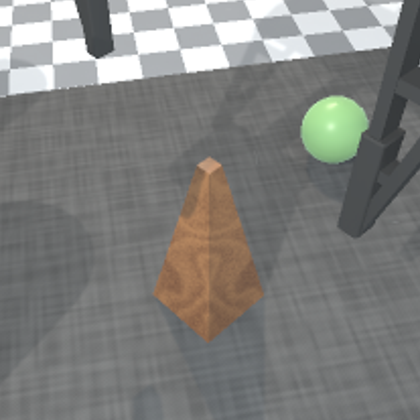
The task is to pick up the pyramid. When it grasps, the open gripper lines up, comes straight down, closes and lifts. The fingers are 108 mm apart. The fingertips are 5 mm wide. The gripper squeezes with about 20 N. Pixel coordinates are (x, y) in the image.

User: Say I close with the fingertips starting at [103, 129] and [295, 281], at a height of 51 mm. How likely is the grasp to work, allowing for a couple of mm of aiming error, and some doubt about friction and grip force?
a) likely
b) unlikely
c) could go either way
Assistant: a
